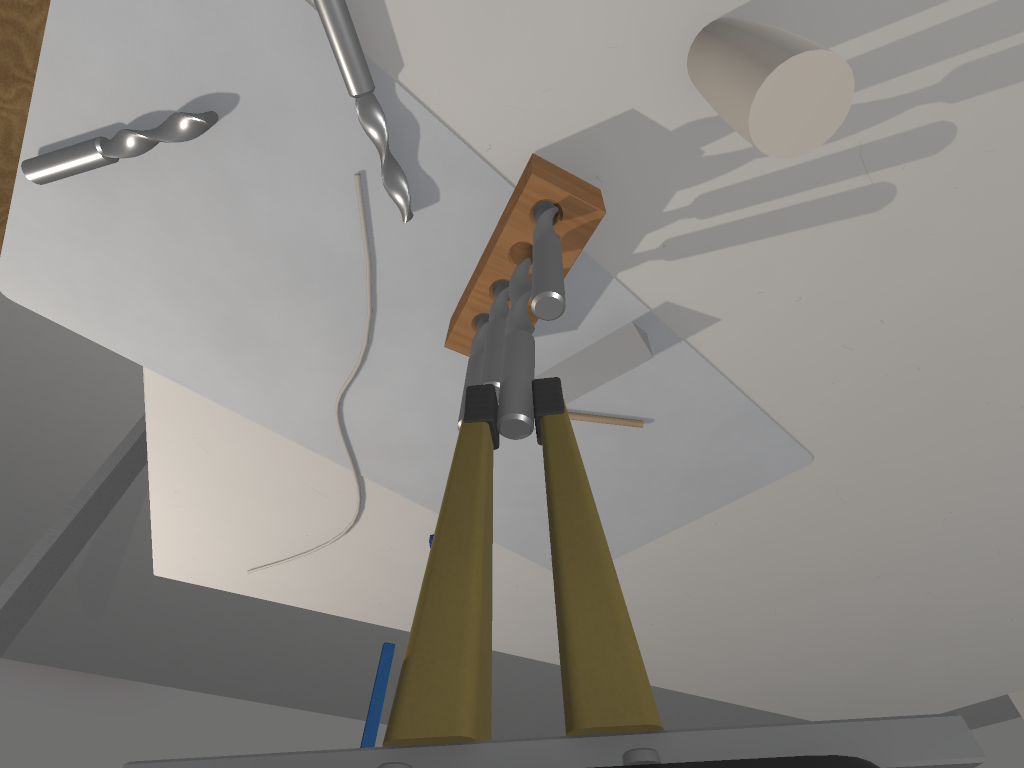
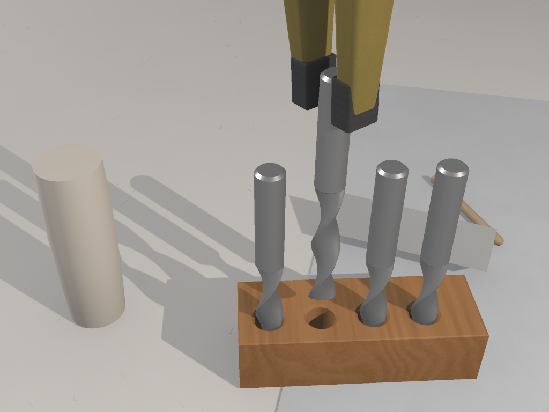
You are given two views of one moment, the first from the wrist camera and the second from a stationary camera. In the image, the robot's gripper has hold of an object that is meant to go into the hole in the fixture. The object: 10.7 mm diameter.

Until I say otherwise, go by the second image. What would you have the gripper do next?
It's lined up and straight, so push it straight in.
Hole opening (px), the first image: x=523, y=256
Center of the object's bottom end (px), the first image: x=523, y=268
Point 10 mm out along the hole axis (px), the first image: x=523, y=267
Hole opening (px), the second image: x=321, y=316
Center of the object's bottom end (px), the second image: x=321, y=295
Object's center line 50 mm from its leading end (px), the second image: x=329, y=189
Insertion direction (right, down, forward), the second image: [-0.01, 0.80, 0.61]
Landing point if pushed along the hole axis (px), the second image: x=320, y=316
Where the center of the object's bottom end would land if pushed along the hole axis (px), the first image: x=523, y=255
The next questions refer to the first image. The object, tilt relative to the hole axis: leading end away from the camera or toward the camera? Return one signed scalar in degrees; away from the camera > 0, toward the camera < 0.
0
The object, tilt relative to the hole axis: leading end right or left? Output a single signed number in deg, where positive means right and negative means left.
0
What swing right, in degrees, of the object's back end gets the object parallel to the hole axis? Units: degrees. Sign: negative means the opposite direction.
0
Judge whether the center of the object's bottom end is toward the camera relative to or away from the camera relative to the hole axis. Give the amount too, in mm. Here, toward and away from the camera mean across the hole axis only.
Toward, 0.3 mm
